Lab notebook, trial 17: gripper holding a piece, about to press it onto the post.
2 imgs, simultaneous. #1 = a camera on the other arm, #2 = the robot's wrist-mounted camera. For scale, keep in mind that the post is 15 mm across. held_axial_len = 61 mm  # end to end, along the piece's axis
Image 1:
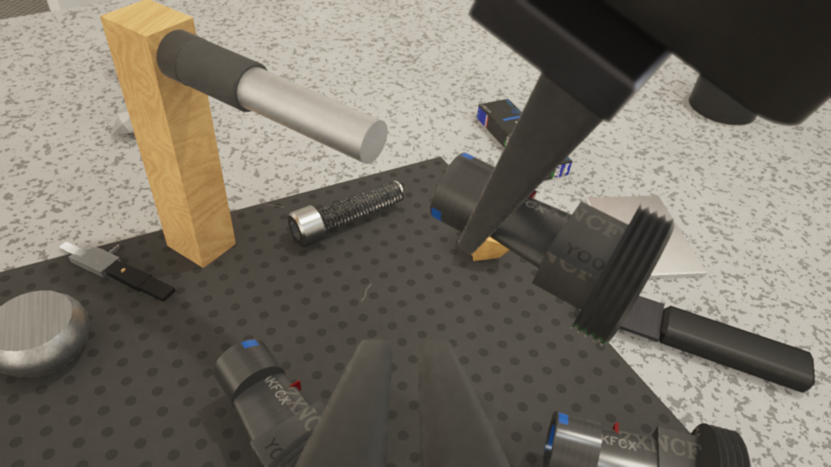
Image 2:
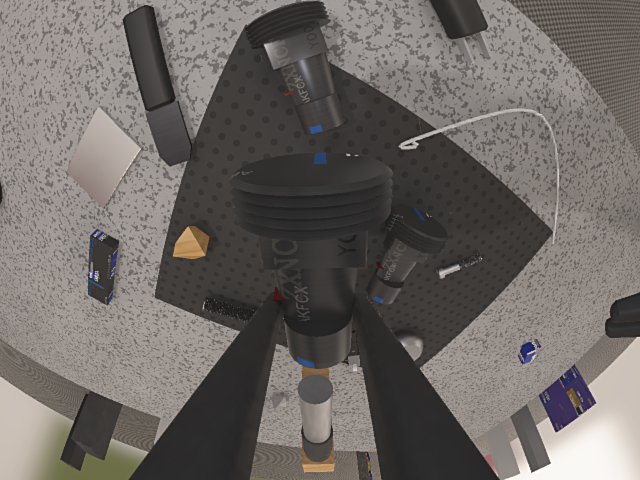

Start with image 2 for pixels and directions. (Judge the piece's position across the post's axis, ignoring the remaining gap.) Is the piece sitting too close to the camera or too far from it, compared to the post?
Too far

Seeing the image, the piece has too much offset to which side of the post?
The right

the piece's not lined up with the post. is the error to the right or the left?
to the right

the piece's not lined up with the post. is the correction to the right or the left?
to the left

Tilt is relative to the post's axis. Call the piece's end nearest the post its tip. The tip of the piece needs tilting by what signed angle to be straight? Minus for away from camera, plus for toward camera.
-5°

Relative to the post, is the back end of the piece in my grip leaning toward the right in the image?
No

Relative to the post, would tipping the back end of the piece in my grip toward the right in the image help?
Yes
